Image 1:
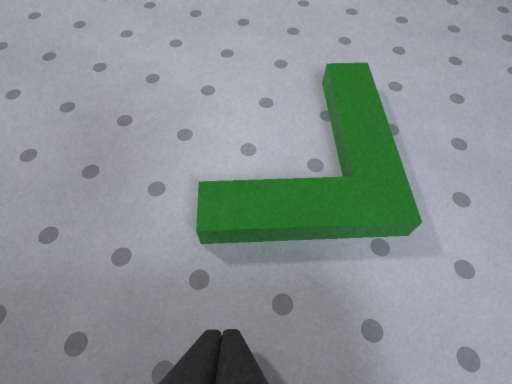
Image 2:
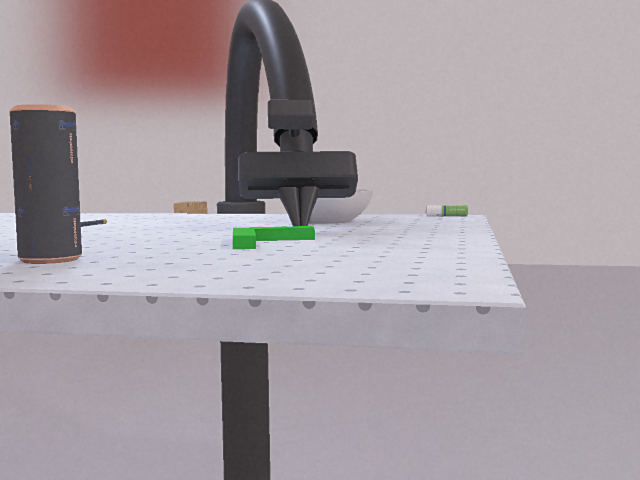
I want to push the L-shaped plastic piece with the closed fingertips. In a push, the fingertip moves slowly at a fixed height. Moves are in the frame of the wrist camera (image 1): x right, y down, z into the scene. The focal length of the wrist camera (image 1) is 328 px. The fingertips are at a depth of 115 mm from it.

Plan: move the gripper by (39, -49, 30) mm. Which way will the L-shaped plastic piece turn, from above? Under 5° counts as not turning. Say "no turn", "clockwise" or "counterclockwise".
no turn
